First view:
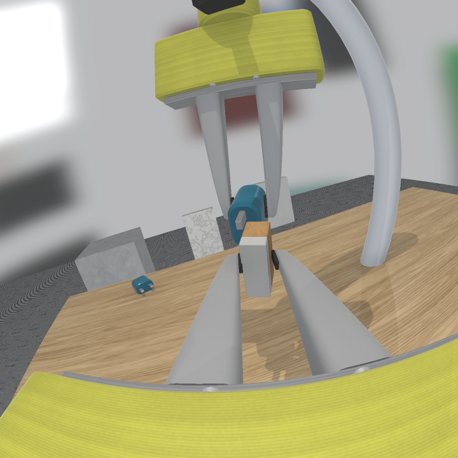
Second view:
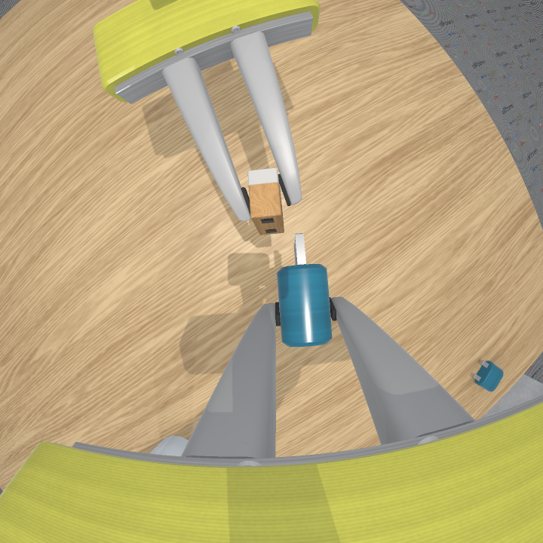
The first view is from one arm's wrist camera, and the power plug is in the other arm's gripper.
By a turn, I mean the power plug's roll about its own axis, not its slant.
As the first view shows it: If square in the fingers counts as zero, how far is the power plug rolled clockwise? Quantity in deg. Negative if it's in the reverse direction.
0
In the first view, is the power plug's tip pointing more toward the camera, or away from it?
Toward
